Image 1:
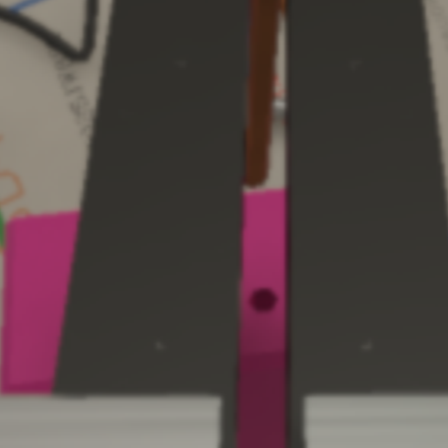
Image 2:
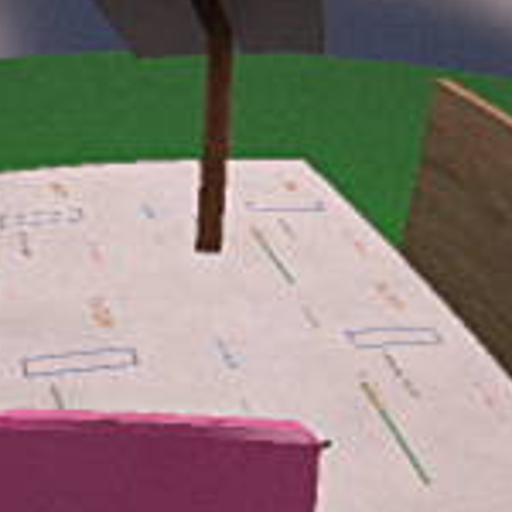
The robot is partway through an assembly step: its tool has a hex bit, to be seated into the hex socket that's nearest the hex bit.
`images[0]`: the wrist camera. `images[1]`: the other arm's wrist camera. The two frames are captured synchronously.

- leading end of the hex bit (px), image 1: [254, 178]
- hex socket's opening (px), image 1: [263, 300]
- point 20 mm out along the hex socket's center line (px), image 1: [265, 206]
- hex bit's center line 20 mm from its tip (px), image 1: [260, 72]
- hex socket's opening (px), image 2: [212, 421]
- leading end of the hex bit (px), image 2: [208, 252]
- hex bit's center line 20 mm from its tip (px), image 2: [215, 128]
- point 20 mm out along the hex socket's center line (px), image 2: [218, 290]
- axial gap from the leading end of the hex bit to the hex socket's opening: 25.9 mm
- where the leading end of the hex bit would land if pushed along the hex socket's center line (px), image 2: [201, 421]
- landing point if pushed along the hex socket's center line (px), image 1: [251, 301]
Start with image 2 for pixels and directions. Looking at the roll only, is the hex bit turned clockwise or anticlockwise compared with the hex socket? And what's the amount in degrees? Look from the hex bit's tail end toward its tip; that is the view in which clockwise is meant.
Hard to tell from this view: somewhere between 15.0 degrees clockwise and 15.0 degrees anticlockwise. I'd look again from closer, or from another side.
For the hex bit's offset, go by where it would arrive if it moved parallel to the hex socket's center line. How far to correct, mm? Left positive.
-1.7 mm
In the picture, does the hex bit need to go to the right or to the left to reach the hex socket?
It needs to go to the right.
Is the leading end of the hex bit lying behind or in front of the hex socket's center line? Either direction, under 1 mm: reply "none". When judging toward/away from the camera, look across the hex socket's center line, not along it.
none
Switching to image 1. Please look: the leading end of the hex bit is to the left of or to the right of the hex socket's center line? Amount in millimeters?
1.7 mm left
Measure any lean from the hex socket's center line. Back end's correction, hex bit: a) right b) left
b
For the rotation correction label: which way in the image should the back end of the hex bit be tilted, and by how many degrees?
Left, 1.8°
